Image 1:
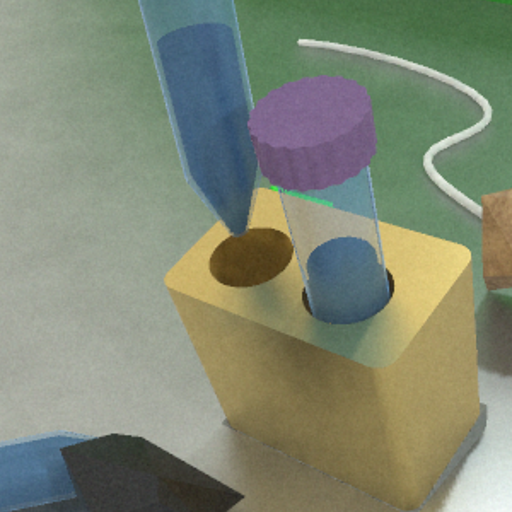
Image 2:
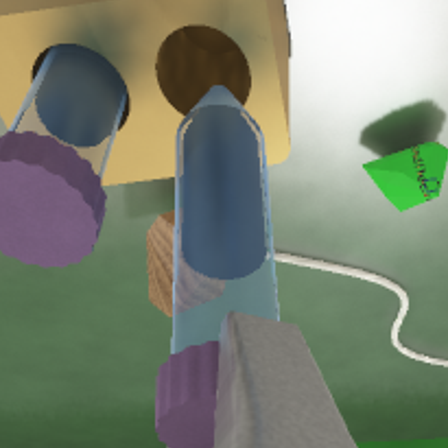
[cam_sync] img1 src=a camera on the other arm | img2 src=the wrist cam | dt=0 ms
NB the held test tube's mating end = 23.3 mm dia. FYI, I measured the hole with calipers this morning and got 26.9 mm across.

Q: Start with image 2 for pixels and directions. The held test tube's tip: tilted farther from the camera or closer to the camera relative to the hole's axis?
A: Closer
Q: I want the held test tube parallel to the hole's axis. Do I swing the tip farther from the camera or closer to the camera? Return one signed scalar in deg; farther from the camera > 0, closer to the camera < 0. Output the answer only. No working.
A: 7
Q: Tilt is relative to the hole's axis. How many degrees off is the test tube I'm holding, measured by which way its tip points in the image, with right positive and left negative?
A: -6°
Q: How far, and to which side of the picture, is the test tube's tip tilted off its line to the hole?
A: 6° to the left
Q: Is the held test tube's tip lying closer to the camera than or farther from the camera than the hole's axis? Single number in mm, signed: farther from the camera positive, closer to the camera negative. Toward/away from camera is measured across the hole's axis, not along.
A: 0.4
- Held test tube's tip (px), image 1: (238, 231)
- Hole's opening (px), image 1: (251, 256)
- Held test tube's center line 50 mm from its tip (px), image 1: (202, 70)
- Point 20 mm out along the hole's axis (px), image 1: (234, 205)
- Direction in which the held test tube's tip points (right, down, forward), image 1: [0.14, 0.74, 0.66]
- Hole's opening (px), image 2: (203, 77)
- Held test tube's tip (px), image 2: (219, 94)
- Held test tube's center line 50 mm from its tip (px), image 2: (223, 224)
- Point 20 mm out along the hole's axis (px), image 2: (198, 112)
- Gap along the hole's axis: 6.7 mm
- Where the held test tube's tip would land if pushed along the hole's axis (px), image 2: (221, 83)
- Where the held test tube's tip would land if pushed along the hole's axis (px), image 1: (244, 248)
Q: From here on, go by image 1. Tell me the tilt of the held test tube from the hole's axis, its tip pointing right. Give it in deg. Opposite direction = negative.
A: -5
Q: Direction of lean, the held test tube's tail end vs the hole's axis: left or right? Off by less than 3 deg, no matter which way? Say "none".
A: Right
